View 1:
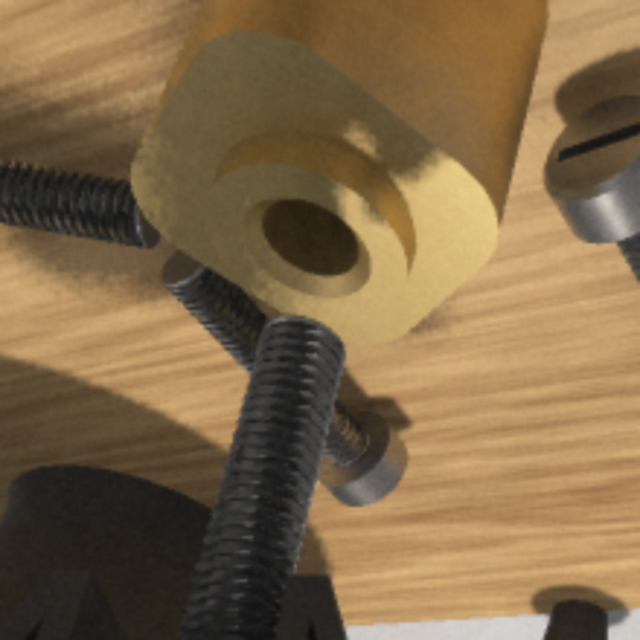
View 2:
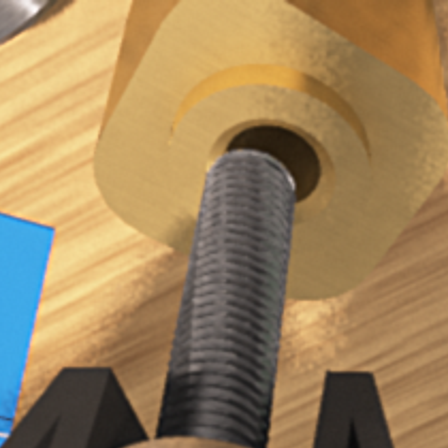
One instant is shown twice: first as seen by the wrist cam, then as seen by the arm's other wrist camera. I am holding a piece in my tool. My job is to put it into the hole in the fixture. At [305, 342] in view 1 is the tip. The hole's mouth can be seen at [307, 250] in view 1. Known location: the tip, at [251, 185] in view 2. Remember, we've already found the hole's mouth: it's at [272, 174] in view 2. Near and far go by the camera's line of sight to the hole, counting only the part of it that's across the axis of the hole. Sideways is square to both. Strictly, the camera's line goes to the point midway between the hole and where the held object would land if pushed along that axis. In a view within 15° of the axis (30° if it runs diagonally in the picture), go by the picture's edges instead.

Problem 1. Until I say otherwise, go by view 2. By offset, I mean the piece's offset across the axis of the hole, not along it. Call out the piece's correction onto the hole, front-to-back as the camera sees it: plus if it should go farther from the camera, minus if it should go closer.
+4 mm
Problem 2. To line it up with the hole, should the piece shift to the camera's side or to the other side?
the other side
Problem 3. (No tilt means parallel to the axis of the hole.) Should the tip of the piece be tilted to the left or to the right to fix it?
The tip should be tilted to the left.
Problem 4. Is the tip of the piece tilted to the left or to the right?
The tip is tilted to the right.
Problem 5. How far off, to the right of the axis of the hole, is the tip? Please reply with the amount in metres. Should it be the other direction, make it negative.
-0.002
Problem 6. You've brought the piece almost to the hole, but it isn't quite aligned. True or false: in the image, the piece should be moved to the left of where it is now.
False
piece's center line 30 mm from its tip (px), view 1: [249, 560]
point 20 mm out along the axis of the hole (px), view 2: [267, 272]
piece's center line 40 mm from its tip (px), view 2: [214, 426]
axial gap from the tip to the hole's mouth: 0.010 m
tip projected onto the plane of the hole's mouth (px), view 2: [254, 141]
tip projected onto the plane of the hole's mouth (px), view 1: [324, 281]
